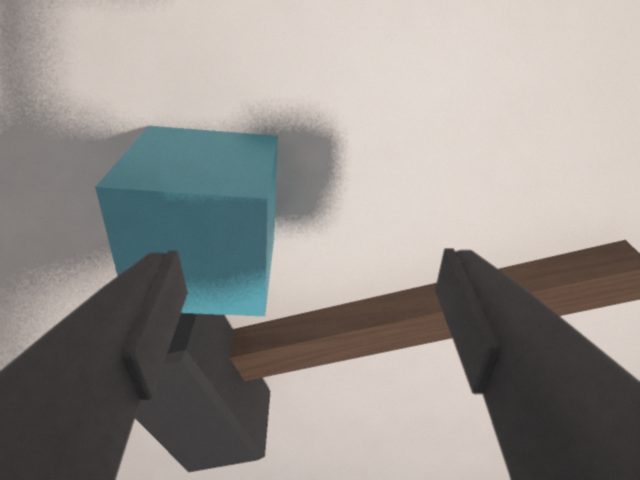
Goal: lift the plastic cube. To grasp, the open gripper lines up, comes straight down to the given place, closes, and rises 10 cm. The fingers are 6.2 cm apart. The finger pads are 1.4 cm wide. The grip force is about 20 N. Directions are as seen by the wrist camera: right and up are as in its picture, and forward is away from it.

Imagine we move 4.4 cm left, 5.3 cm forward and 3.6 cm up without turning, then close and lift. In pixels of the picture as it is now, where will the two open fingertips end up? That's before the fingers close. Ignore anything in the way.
(111, 163) and (280, 163)

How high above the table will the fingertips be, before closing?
3.1 cm

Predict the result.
It's held firmly, and lifts cleanly.
